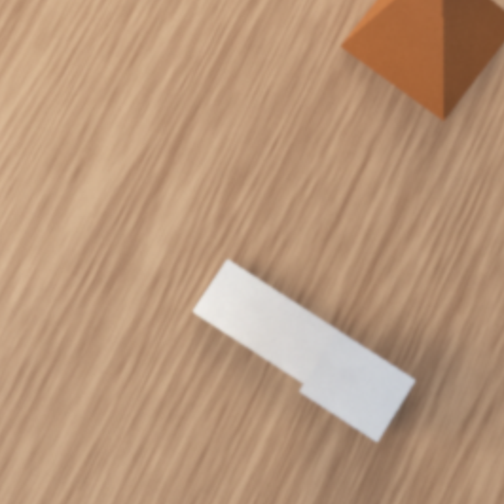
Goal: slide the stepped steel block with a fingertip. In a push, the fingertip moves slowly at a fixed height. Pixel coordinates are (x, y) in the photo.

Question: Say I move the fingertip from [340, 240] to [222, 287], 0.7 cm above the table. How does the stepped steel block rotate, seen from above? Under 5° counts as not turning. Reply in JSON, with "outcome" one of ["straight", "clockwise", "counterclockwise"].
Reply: {"outcome": "counterclockwise"}
